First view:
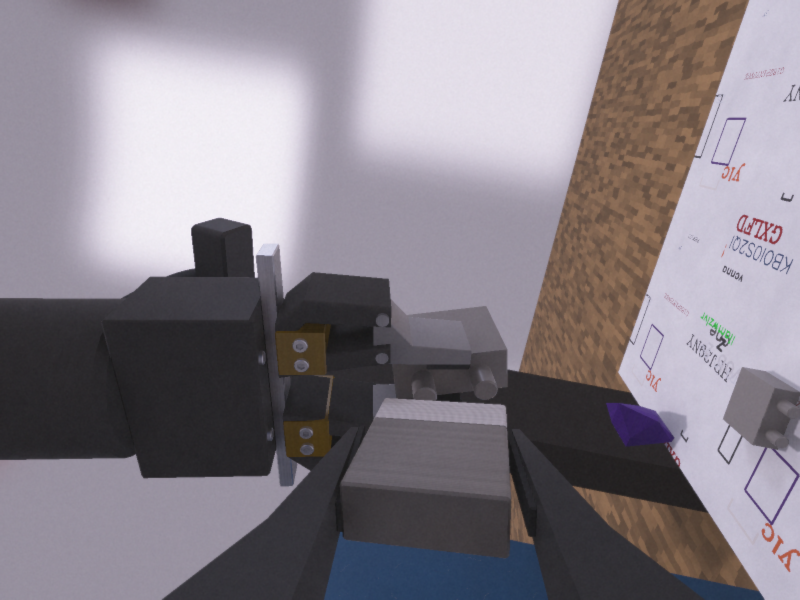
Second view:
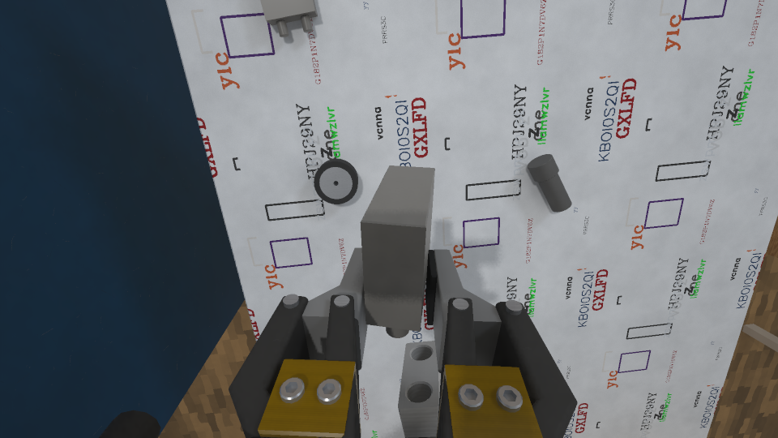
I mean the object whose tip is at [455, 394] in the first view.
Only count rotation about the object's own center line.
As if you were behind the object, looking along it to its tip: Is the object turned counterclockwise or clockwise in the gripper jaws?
Clockwise
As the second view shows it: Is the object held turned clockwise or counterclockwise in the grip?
Clockwise
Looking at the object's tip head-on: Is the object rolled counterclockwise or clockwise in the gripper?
Counterclockwise
